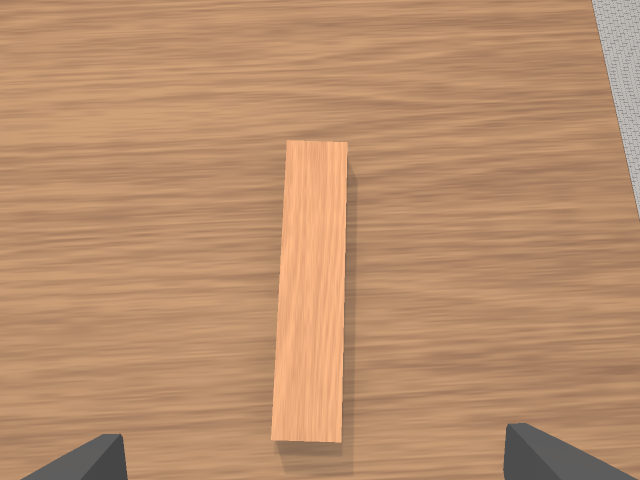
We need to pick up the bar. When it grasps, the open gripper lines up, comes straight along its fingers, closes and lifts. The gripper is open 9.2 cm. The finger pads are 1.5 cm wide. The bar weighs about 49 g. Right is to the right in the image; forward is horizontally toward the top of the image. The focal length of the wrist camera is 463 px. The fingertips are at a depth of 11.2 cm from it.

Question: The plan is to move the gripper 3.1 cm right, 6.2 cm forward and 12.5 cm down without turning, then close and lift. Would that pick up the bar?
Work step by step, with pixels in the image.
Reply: Open fingertips: (288, 279) and (459, 276)
Their height above the table: 0.9 cm
Way in: a finger hits the bar at (287, 295).
Answer: No.

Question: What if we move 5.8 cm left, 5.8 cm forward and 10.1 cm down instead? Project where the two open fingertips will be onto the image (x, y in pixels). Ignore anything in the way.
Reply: (99, 279) and (291, 275)

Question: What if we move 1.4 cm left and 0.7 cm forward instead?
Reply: (69, 429) and (445, 419)

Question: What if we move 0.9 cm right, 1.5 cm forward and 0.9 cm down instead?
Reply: (176, 390) and (518, 381)
